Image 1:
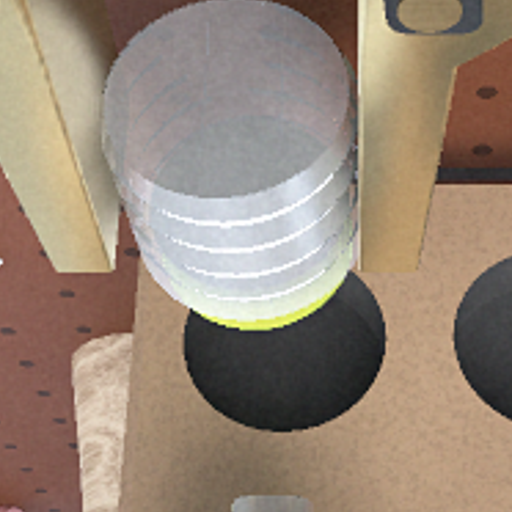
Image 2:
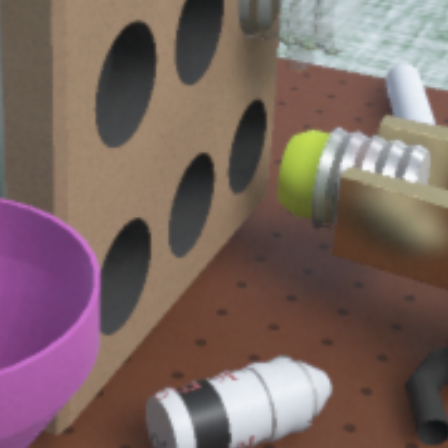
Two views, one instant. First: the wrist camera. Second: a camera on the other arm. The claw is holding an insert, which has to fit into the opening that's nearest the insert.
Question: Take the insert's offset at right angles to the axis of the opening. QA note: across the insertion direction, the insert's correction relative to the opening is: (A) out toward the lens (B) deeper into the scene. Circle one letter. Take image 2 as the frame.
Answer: A

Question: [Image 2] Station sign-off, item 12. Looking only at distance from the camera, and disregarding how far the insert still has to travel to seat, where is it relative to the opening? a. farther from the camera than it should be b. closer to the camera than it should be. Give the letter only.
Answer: a

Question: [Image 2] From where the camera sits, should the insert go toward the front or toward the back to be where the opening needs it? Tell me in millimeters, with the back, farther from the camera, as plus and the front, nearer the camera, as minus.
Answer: -4 mm

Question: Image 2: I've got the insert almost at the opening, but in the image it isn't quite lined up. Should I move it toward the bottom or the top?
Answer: top
